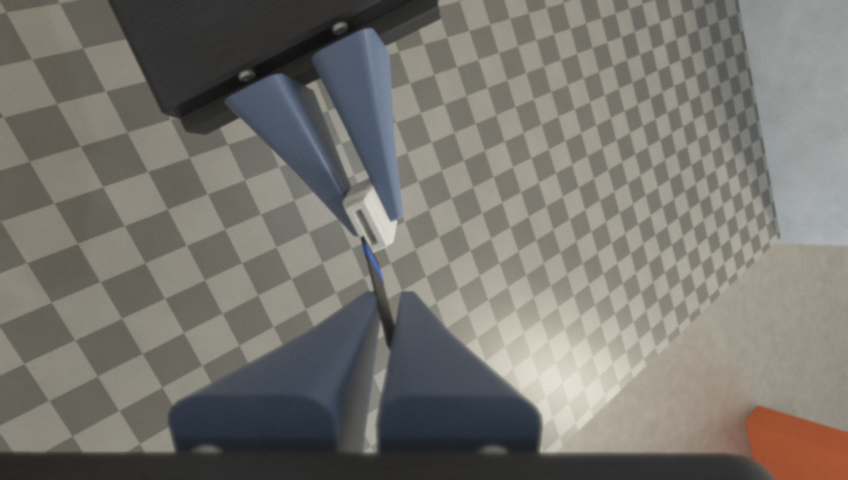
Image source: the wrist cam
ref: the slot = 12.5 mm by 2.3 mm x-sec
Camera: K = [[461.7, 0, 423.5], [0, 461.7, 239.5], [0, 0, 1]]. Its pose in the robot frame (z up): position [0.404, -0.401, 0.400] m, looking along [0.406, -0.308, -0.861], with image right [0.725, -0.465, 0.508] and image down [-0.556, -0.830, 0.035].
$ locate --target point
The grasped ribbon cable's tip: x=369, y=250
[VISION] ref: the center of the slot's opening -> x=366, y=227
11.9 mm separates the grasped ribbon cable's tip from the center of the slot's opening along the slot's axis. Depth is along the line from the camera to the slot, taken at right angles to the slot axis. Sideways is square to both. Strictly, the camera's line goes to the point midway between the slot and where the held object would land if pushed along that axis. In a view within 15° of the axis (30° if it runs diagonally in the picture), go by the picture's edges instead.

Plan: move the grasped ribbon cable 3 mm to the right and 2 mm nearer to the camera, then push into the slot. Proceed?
No. That move goes the wrong way. Tilt the grasped ribbon cable's rear end 17° to the left and 7° nearer to the camera, pivoting on its tip. Twist it 3° anticlockwise, as seen from its rear end. Shift the grasped ribbon cable 3 mm to the left and 2 mm nearer to the camera. Then guide it straight in.
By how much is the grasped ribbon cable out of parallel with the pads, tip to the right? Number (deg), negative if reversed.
-14
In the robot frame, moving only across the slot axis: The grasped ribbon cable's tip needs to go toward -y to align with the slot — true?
No
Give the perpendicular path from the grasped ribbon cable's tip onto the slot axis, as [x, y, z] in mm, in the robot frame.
[-0.6, 3.8, -0.4]
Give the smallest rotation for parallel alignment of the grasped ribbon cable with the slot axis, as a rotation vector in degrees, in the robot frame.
[-14, -7, -10]
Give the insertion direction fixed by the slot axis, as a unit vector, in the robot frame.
[0.58, 0.00, -0.82]
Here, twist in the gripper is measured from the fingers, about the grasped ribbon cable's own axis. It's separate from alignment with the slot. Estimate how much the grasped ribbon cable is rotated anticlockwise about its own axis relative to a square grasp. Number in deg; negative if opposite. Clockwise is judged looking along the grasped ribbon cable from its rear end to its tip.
19
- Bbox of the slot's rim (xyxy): [353, 209, 378, 245]
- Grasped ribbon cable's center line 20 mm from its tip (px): x=380, y=293
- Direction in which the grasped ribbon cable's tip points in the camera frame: [-0.23, -0.53, 0.81]
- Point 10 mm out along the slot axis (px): x=362, y=238
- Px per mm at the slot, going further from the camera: 2.9
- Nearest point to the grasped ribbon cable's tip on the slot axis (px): x=361, y=240
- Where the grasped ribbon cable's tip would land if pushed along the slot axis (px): x=374, y=236
